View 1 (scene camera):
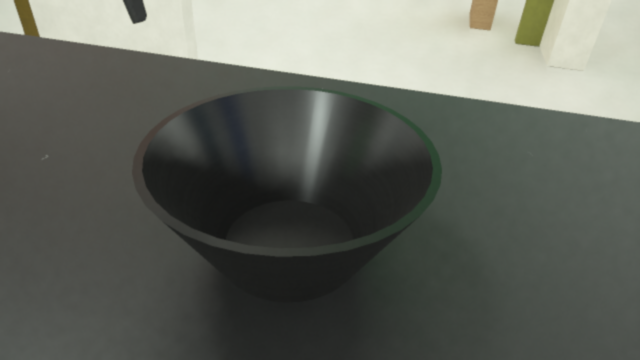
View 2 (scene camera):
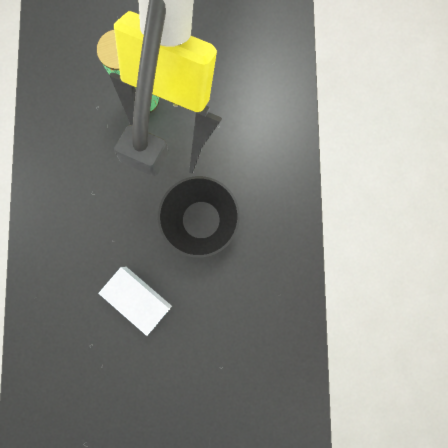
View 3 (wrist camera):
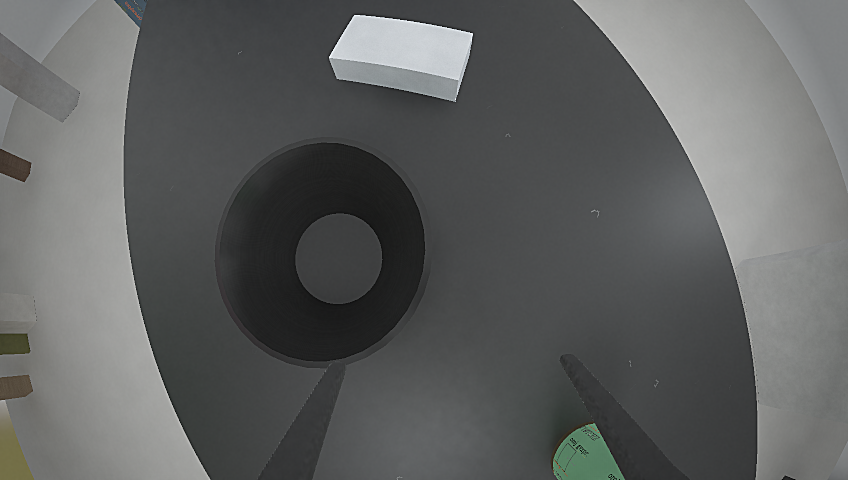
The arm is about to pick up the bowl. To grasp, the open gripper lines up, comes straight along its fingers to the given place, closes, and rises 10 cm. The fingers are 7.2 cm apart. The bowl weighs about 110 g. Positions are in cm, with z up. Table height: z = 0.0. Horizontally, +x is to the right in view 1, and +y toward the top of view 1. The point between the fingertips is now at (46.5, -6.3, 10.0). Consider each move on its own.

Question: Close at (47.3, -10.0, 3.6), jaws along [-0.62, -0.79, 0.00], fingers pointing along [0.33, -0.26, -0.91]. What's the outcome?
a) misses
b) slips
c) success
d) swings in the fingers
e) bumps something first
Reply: e

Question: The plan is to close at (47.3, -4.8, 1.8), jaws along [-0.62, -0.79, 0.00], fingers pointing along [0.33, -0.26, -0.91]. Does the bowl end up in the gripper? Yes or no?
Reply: No
